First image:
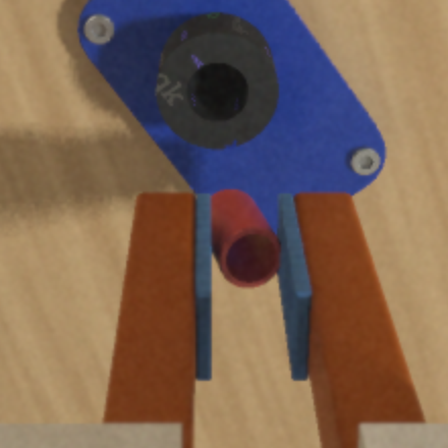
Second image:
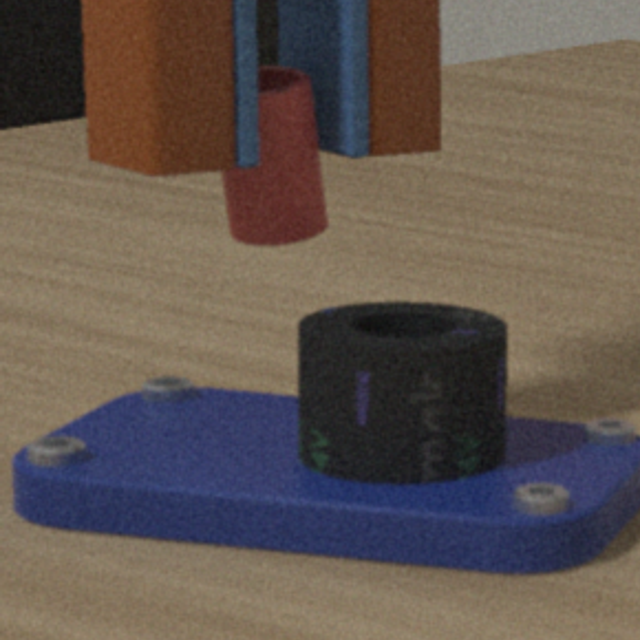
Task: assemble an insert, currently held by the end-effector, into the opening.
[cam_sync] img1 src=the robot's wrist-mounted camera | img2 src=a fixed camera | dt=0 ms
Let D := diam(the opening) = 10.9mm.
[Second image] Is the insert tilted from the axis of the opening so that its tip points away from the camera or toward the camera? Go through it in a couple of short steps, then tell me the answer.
If it were straight, the insert would be seen about 78° from end-on
It's seen about 69° from end-on
Its tail end leans 78 - 69 = 9° toward the camera, so its tip points away from the camera
Answer: away
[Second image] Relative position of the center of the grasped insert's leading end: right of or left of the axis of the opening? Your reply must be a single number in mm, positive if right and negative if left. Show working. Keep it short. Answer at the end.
Tip at [279, 228], opening at [404, 325]
Gap along the axis ≈ 6.9 mm
Pushed straight in, it lands at [279, 289]
Its miss has a component of 124.1 px left
Scale that way ≈ 9.63 px/mm
Offset = 124.1 / 9.63 = 12.9 mm
Answer: -12.9
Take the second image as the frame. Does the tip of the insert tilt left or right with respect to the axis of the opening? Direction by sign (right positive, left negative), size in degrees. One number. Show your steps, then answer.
Tip at [279, 228]
10 mm back along its center line: [267, 142]
If it were straight, that would be at [279, 138]
The difference has a component of 11.1 px left
At about 9.68 px/mm, that's 11.1 / 9.68 = 1.1 mm
Its tail end leans asin(1.1 / 10) = 6° that way, so its tip points right
Answer: +6
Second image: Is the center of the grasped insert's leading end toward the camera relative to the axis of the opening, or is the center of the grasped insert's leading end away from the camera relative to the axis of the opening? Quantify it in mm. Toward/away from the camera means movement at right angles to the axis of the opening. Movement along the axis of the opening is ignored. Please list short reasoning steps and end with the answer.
The second image: tip at [279, 228], opening at [404, 325]
The first image: tip at [228, 217], opening at [217, 92]
Let g be the gap along the axis, d the offset away from the second image's camera, and s the offset to the right in the second image
s ≈ -12.9 mm
In the second image it looks 10.5 mm out along the axis: 0.97 g + 0.24 d + 0.01 s = 10.5
In the first image it looks 21.8 mm out along the axis: 0.33 g + 0.77 d - 0.55 s = 21.8
Solving: g = 7.0 mm, d = 16.1 mm
Answer: away, 16.1 mm
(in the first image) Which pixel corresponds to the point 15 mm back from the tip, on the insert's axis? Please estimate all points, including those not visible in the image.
[248, 253]
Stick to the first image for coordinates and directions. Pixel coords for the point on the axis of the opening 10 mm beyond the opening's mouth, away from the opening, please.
[218, 112]
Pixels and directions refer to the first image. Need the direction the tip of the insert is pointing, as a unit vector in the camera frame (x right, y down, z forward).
[-0.19, -0.22, 0.96]
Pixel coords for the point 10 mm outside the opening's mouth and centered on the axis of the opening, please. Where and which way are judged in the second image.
[404, 232]
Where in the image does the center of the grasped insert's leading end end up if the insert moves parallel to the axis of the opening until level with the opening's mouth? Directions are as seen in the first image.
[227, 199]
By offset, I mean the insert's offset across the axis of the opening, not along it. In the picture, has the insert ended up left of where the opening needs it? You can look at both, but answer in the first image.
No
